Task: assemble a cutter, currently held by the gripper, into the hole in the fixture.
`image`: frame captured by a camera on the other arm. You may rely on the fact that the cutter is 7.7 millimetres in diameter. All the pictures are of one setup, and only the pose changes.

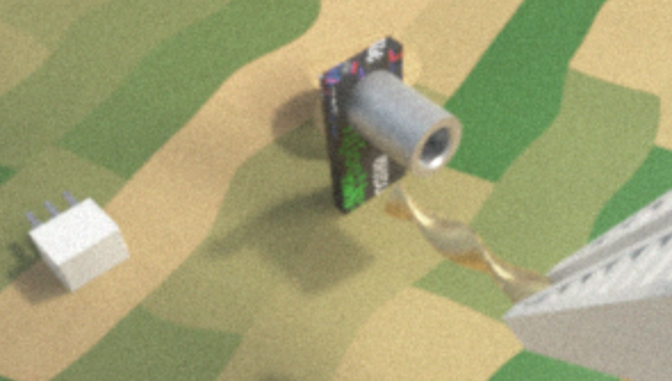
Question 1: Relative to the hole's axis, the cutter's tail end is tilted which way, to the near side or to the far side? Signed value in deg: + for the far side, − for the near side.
2
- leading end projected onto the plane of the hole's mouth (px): (357, 170)

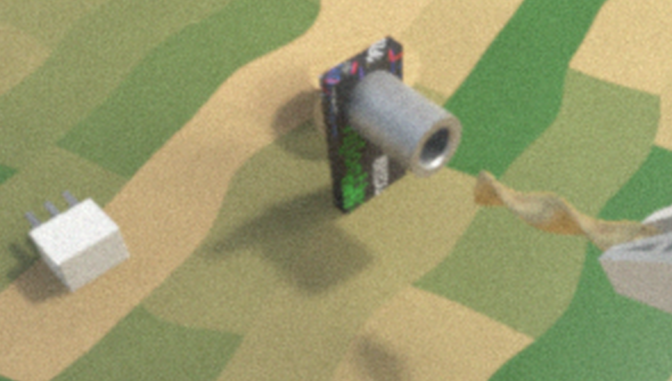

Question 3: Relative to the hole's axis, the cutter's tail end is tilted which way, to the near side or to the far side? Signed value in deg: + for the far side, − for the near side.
-11
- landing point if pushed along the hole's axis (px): (420, 144)

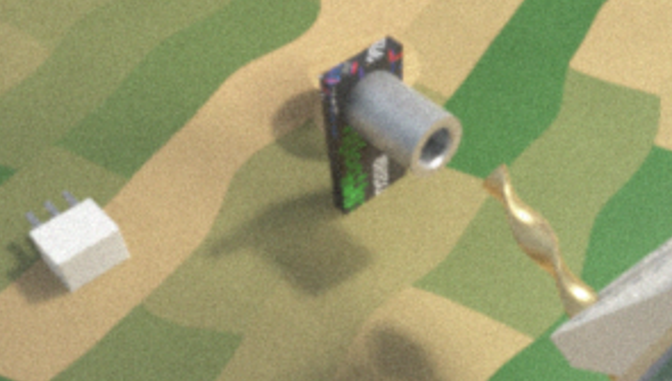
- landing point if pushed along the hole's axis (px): (435, 135)

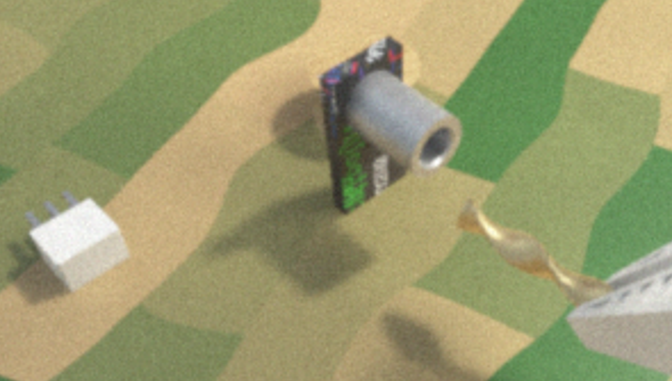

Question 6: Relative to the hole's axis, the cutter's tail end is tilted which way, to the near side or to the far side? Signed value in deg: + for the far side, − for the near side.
-1
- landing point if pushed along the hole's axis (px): (421, 180)

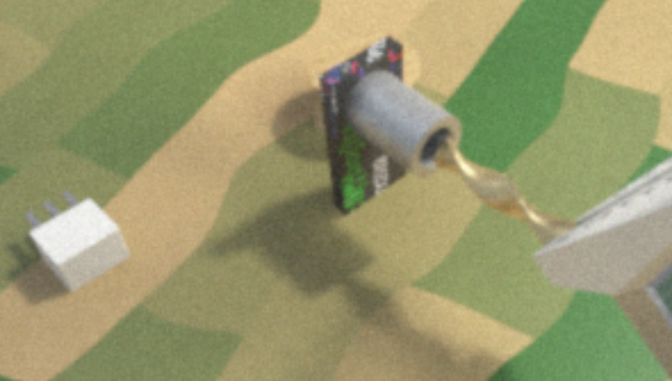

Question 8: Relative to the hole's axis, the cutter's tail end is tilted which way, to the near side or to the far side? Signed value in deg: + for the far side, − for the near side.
0
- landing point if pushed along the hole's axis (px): (436, 147)

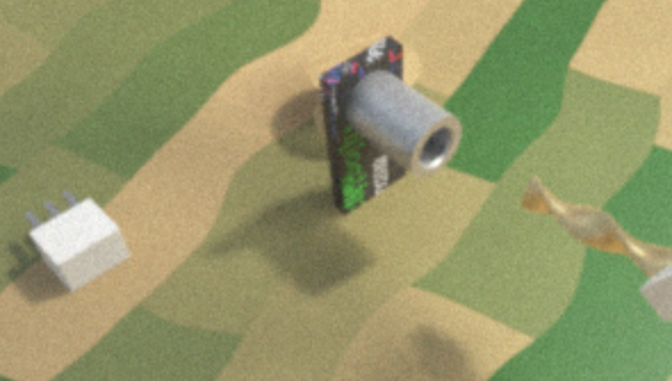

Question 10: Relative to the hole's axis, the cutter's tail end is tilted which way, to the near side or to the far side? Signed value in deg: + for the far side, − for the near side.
-8
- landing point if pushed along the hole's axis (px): (448, 137)

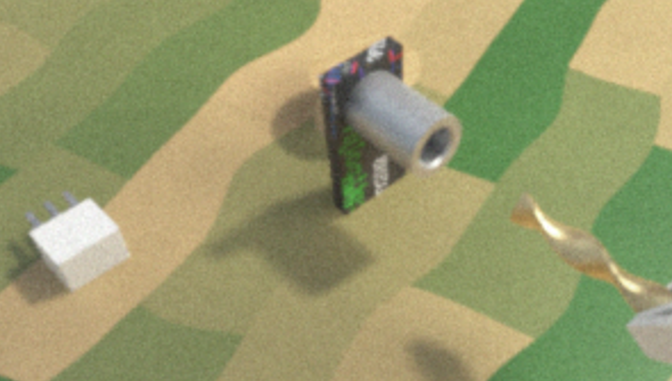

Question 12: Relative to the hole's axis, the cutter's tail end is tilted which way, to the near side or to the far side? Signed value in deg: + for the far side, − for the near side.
0
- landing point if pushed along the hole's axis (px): (436, 147)

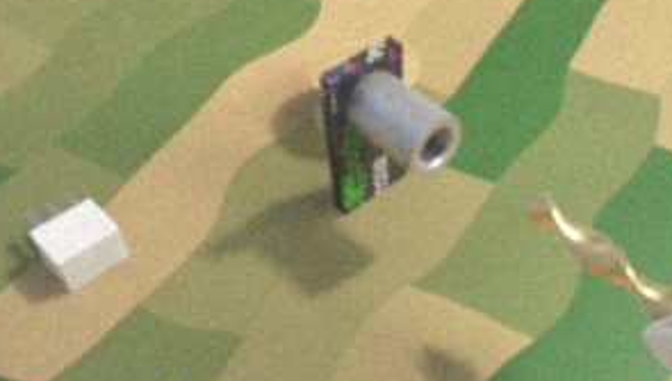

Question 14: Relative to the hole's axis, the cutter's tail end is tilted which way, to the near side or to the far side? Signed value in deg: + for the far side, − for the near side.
-1
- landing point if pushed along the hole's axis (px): (441, 138)
